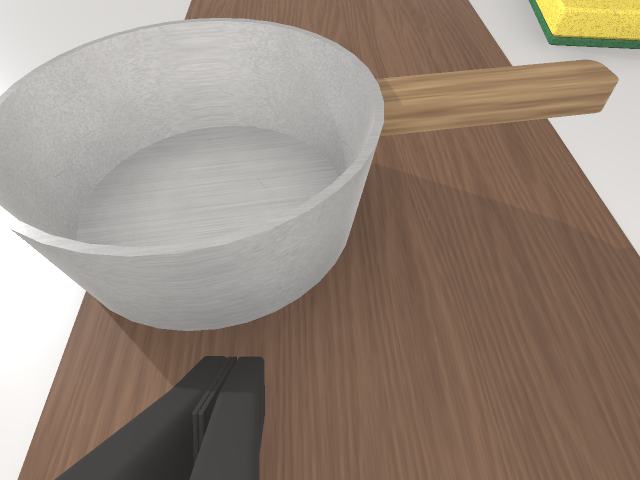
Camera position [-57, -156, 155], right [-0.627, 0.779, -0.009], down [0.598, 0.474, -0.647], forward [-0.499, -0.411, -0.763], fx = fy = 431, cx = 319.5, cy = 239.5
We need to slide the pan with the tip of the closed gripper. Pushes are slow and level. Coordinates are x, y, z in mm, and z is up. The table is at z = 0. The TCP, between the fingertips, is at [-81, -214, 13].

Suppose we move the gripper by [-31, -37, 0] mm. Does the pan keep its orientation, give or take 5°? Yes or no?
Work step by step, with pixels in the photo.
The push goes from [233, 388] to [225, 273].
In the photo, it goes mostly up.
The center of mass is at [220, 174]. Projected to the push's height, it's at [224, 188].
The push's line passes through the center of mass.
Pushing up, through the center of mass, slides it with almost no turn.
Answer: Yes
